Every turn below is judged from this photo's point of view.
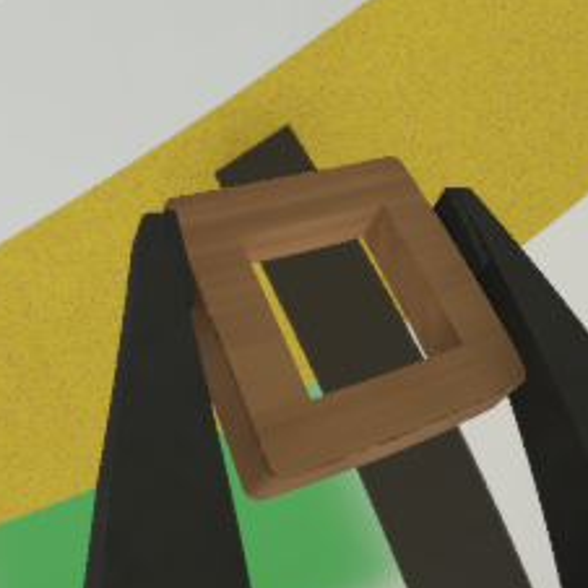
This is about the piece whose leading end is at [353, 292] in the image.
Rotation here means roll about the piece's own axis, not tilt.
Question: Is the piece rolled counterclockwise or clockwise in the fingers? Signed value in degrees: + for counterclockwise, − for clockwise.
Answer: 8
